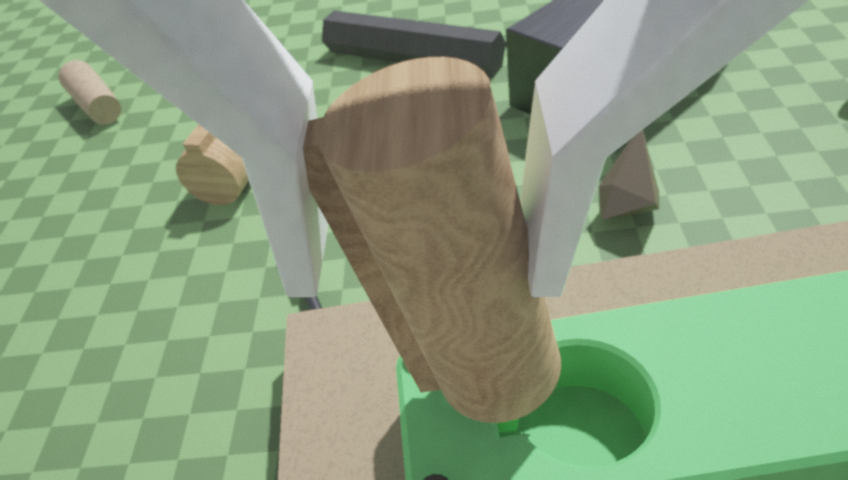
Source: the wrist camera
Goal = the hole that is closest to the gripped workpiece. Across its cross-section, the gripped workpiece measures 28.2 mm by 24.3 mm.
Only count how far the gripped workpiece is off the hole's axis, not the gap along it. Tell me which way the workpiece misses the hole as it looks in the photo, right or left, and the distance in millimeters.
Left, 16.4 millimeters
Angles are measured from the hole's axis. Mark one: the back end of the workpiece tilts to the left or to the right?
left
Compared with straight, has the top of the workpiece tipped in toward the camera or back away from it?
It has tipped 2 degrees in toward the camera.
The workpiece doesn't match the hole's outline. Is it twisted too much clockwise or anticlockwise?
clockwise
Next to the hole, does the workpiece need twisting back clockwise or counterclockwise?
counterclockwise
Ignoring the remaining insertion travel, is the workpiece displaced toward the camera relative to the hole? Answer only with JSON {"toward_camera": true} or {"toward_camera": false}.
{"toward_camera": false}
